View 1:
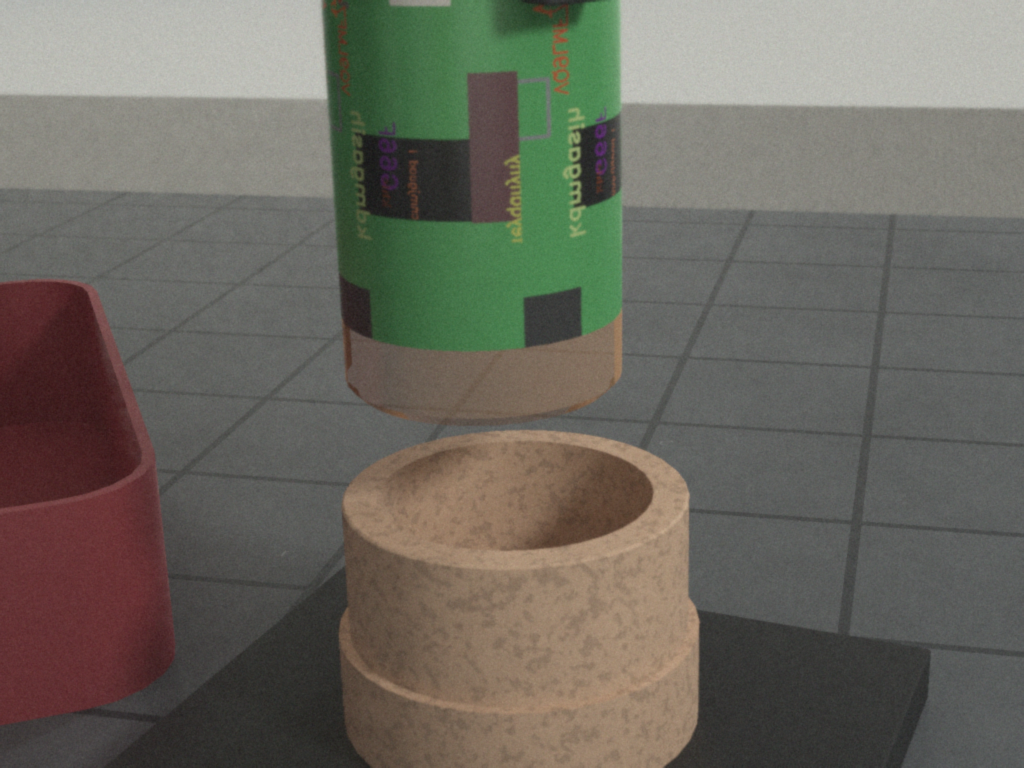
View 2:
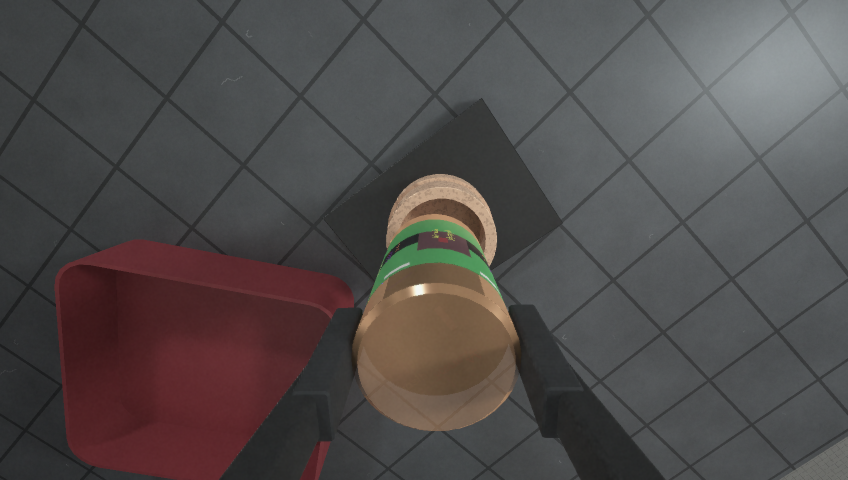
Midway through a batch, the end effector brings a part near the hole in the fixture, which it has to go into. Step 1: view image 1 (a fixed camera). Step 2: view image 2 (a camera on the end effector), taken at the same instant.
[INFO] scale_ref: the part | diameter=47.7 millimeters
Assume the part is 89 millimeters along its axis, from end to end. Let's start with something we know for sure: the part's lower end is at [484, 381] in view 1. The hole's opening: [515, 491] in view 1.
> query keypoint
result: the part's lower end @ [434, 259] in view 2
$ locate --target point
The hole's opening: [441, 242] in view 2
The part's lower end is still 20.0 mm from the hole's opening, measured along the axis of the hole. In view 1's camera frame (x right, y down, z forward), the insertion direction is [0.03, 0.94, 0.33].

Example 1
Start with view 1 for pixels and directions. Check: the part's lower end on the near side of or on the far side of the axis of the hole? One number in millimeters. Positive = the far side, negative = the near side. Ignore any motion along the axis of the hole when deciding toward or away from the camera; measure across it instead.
2.1

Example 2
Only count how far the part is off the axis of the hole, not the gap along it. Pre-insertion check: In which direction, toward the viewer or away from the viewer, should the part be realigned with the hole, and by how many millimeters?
Toward the viewer, 2.1 mm

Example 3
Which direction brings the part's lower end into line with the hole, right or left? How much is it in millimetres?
Right, 4.8 mm

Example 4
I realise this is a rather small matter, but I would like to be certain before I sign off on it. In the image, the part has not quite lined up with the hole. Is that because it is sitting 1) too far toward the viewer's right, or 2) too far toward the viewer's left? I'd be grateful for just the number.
2

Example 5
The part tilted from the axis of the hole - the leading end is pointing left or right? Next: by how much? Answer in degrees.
0.0°
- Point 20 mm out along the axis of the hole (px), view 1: [511, 384]
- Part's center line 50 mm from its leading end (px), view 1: [474, 91]
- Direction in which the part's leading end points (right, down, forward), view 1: [0.03, 0.94, 0.33]
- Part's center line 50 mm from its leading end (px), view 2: [435, 303]
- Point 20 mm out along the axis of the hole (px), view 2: [442, 253]
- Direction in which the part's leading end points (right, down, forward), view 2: [0.00, -0.28, 0.96]
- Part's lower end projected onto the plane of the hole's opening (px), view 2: [434, 247]
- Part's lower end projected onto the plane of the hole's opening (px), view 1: [487, 487]
